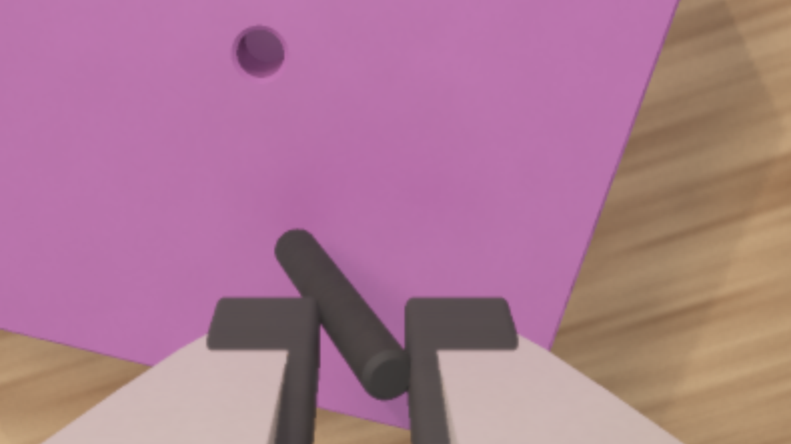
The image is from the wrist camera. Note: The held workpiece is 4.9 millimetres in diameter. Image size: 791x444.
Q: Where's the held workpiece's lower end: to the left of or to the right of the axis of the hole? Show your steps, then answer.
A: Tip at (294, 247), hole at (260, 54)
Gap along the axis ≈ 4.1 mm
Pushed straight in, it lands at (296, 235)
Its miss has a component of 31.4 px to the right
Scale that way ≈ 8.92 px/mm
Offset = 31.4 / 8.92 = 3.5 mm
Final answer: Right
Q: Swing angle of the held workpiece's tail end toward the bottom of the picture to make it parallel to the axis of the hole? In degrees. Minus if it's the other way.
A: -1
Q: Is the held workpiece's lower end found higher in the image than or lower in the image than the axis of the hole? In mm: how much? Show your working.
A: Tip at (294, 247), hole at (260, 54)
Gap along the axis ≈ 4.1 mm
Pushed straight in, it lands at (296, 235)
Its miss has a component of 180.9 px toward the bottom of the picture
Scale that way ≈ 8.72 px/mm
Offset = 180.9 / 8.72 = 20.7 mm
Final answer: Lower, 20.7 mm
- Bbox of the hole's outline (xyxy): [236, 30, 283, 78]
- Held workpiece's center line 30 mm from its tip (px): (376, 359)
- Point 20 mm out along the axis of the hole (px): (242, 92)
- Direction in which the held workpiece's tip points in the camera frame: [-0.30, -0.37, 0.88]
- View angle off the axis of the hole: 11 degrees
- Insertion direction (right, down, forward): [0.00, -0.37, 0.93]
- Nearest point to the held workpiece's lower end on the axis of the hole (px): (256, 61)
